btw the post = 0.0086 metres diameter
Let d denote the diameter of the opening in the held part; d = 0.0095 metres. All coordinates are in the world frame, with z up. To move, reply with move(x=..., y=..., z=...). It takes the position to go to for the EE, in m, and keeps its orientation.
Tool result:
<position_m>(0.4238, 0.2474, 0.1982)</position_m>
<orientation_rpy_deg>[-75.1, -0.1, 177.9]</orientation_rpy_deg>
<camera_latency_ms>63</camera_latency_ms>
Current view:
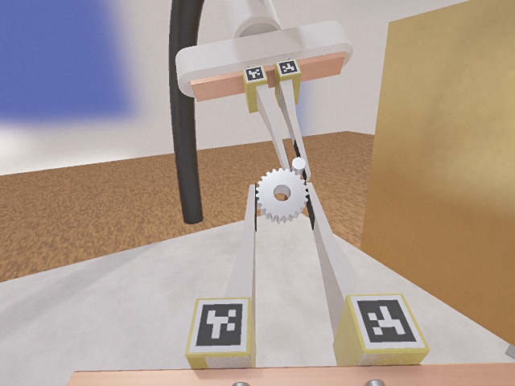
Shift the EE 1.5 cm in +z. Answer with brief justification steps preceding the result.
Now at (0.4238, 0.2474, 0.1982)
Move by (0.0000, 0.0000, 0.0150)
x: 0.4238 + 0.0000 = 0.4238
y: 0.2474 + 0.0000 = 0.2474
z: 0.1982 + 0.0150 = 0.2132
Final answer: move(x=0.4238, y=0.2474, z=0.2132)
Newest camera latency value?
63 ms
